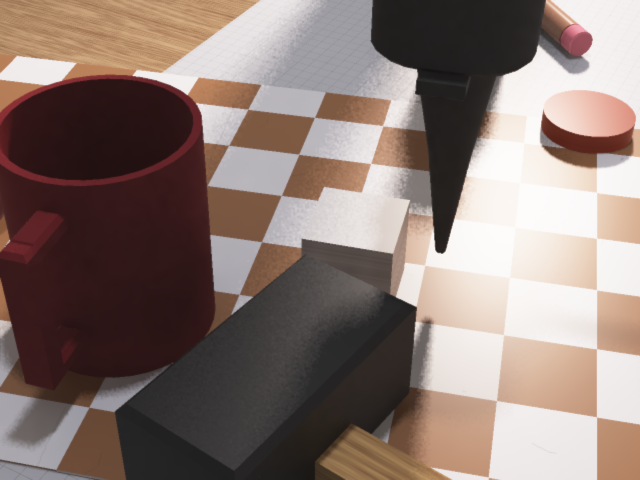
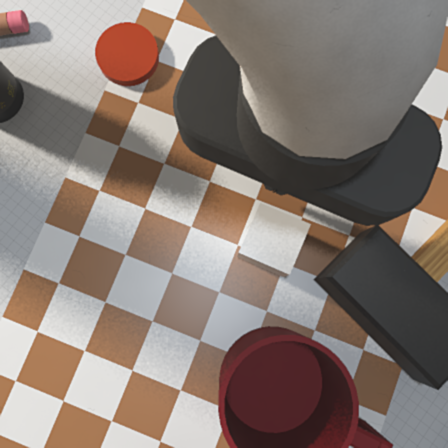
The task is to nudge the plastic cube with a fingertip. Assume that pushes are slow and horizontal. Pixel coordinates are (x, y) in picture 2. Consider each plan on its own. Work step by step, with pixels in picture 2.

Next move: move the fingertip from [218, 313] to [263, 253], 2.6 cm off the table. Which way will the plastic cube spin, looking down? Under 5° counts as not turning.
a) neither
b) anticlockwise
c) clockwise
Center of mass: [272, 241]
The line of the push goes through the center of mass.
That leaves almost no lever to turn it.
Answer: a

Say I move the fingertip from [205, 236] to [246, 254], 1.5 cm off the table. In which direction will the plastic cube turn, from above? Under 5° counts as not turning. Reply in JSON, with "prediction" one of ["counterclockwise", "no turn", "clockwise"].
Center of mass: [272, 241]
Looking along the push, its line passes 1.6 cm right of the center of mass.
Pushing on the right turns it counterclockwise.
Answer: {"prediction": "counterclockwise"}

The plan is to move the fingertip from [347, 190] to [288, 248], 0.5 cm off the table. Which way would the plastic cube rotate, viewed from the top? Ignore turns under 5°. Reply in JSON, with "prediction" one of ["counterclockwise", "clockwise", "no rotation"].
Center of mass: [272, 241]
Looking along the push, its line passes 1.3 cm left of the center of mass.
Pushing on the left turns it clockwise.
Answer: {"prediction": "clockwise"}
